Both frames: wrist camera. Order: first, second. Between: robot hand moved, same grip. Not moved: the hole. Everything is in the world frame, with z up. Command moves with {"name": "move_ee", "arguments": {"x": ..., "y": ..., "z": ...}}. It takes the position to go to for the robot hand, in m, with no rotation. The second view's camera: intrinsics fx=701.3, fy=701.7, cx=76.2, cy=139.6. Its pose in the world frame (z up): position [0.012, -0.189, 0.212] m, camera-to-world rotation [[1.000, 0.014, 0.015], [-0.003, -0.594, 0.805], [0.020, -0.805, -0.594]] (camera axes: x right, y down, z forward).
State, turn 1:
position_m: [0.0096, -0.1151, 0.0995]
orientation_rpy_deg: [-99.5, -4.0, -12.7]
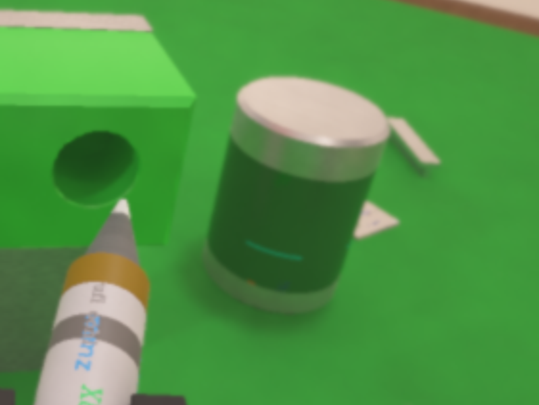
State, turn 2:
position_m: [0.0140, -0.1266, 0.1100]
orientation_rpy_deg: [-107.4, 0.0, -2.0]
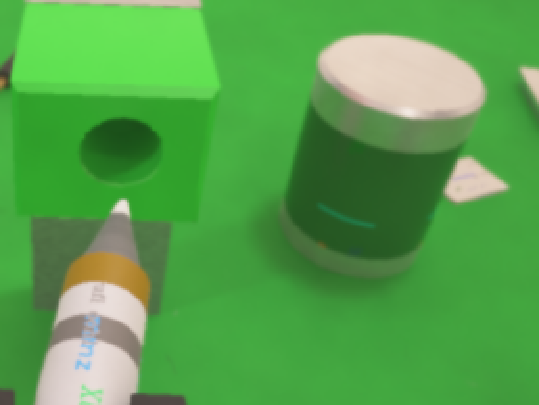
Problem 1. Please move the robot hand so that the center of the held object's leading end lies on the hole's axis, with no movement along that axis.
{"name": "move_ee", "arguments": {"x": 0.0140, "y": -0.1266, "z": 0.1100}}

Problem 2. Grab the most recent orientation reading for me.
[-107.4, 0.0, -2.0]

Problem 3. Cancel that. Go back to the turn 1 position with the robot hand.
{"name": "move_ee", "arguments": {"x": 0.0096, "y": -0.1151, "z": 0.0995}}
